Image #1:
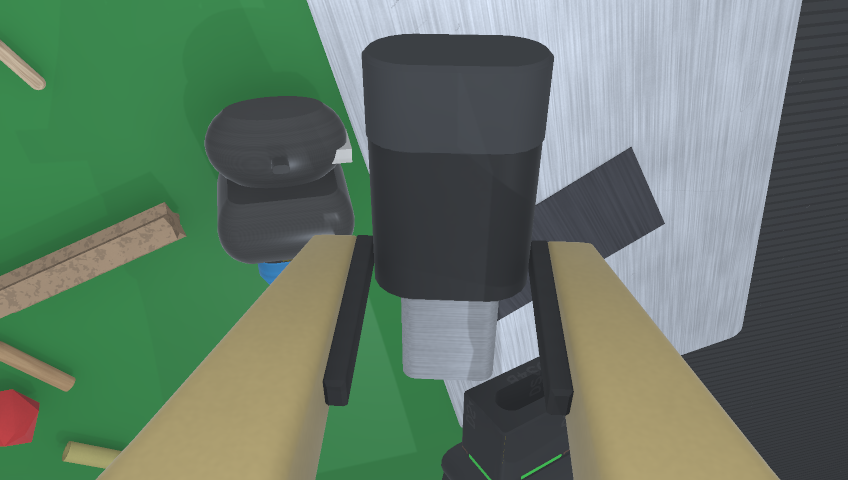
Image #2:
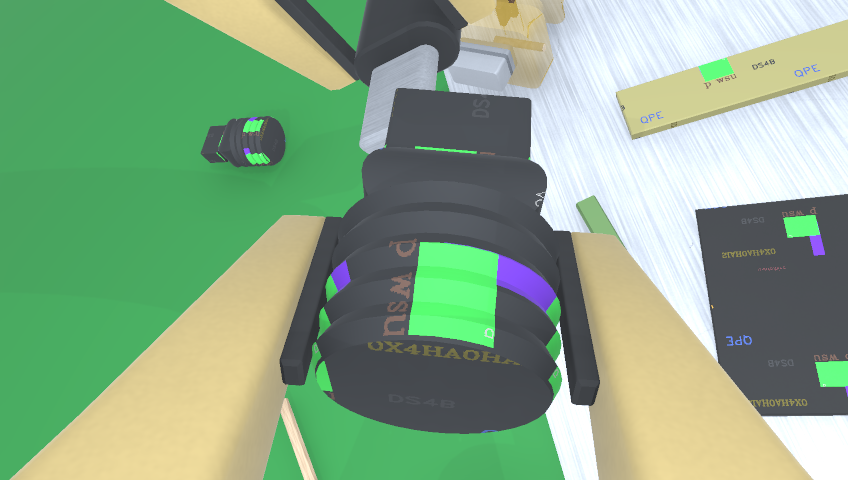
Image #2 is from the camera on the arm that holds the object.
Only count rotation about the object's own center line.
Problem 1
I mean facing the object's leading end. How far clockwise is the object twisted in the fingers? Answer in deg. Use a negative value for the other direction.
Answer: 0
